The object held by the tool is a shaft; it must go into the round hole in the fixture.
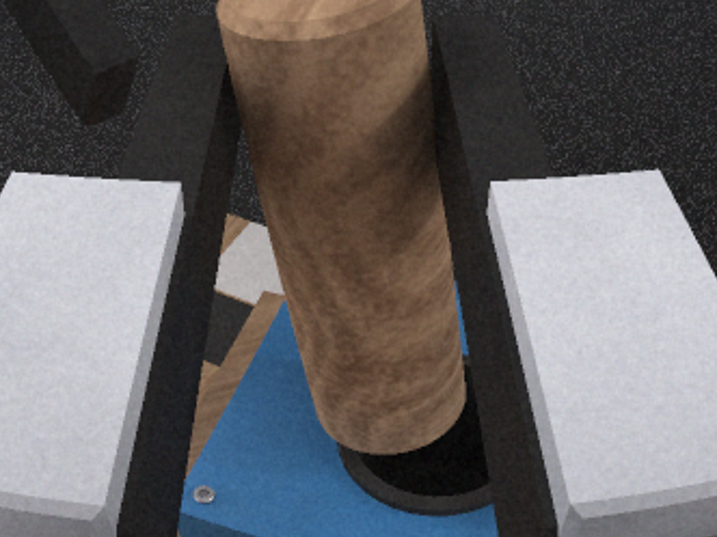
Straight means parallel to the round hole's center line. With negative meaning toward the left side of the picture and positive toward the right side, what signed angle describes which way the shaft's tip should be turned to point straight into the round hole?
-6°

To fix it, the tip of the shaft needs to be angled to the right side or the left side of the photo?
It needs to be angled to the left side.

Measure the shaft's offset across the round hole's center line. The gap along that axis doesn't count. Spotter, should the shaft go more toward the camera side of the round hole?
Yes

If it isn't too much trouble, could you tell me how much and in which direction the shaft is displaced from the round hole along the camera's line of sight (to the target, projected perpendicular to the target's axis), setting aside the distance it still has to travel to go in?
3 mm away from the camera

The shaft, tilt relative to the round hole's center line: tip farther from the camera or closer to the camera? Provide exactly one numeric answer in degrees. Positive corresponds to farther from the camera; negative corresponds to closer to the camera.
-3

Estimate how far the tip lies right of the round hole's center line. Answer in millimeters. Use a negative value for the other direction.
-10

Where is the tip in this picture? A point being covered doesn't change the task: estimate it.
[391, 402]

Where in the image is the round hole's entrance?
[439, 425]

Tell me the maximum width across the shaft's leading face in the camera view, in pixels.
131 px

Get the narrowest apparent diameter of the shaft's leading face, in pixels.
95 px

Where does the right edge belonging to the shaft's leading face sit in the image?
[456, 397]

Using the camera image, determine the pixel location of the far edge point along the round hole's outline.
[439, 361]

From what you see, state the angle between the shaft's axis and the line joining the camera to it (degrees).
39 degrees

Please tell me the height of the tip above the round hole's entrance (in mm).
5 mm

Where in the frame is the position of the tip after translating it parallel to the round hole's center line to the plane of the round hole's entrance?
[391, 414]

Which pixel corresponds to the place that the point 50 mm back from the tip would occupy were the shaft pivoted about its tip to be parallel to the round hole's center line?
[389, 242]
